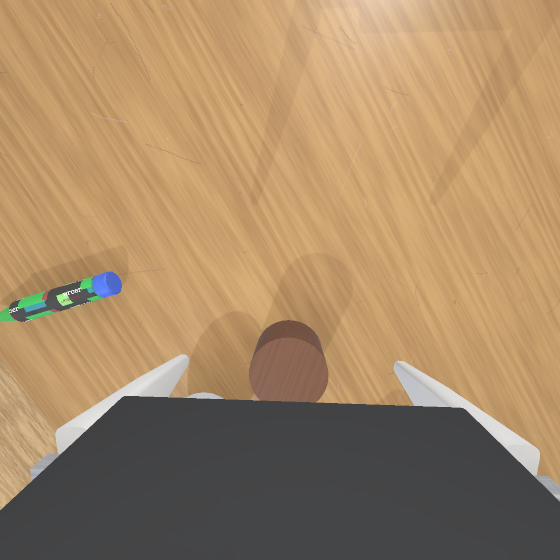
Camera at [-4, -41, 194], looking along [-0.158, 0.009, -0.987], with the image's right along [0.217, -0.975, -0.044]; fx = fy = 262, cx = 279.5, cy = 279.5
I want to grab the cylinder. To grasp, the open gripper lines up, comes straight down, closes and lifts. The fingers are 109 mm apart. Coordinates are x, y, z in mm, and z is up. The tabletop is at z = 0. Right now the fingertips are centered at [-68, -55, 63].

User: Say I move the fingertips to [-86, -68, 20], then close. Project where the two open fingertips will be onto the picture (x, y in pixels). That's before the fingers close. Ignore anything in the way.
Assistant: [226, 359] and [381, 364]

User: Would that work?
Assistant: Yes

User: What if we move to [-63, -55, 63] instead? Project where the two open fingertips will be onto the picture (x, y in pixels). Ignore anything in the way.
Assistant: [190, 352] and [396, 358]

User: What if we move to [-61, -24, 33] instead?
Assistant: [162, 319] and [332, 322]

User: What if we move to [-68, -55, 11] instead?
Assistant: [216, 328] and [366, 331]

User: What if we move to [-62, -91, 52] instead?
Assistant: [258, 356] and [452, 362]

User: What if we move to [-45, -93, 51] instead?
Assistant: [268, 329] and [464, 334]

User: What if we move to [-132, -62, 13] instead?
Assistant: [210, 408] and [353, 414]

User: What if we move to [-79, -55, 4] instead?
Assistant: [216, 338] and [359, 342]

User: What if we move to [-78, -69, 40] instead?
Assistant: [222, 364] and [397, 369]
